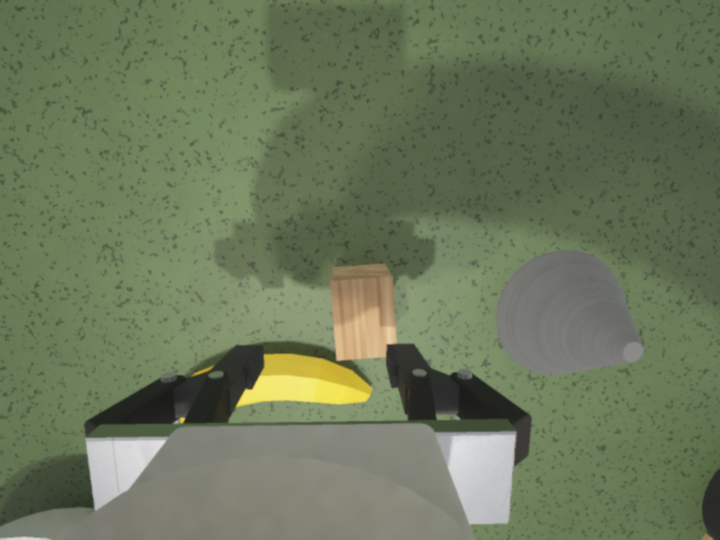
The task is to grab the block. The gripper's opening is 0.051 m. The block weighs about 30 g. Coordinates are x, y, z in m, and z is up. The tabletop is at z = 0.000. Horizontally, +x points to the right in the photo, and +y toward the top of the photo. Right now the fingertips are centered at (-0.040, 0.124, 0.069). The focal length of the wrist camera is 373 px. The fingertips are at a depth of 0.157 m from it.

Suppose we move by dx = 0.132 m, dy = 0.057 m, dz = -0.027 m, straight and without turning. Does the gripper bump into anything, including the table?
No

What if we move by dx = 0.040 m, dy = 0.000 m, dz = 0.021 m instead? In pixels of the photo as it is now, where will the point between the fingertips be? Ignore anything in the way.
(430, 376)

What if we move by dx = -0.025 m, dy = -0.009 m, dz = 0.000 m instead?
(265, 375)

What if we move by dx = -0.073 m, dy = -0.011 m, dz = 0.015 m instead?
(129, 400)

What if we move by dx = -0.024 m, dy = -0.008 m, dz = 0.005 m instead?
(266, 380)

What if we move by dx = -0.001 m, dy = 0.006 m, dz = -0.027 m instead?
(325, 322)

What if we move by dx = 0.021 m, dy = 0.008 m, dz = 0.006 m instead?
(375, 342)

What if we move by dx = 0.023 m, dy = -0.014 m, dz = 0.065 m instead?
(400, 506)
